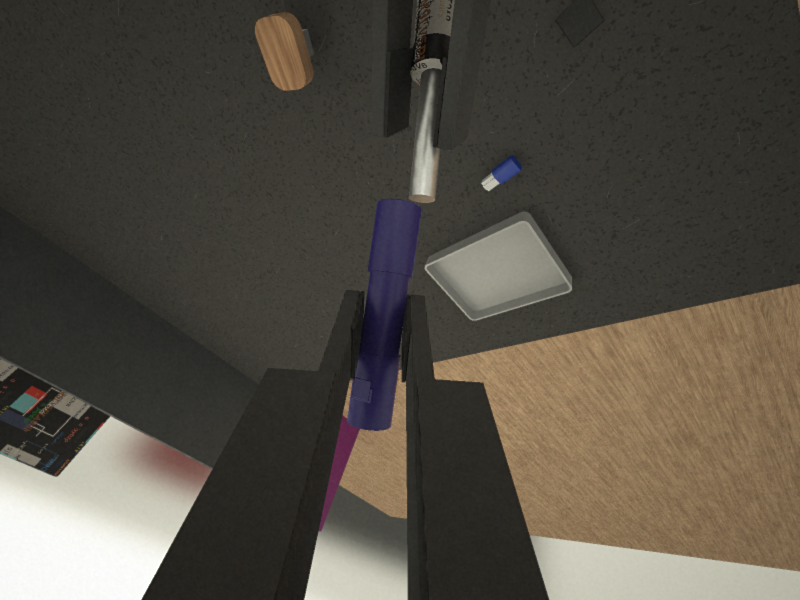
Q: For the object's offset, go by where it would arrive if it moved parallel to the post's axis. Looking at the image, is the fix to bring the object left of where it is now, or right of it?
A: The fix is to bring it right.
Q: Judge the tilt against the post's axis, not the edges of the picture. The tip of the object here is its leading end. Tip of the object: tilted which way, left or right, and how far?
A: 2° to the right
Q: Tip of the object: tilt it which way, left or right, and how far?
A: 2° to the left
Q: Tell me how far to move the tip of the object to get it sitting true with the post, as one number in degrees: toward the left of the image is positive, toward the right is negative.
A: 2°
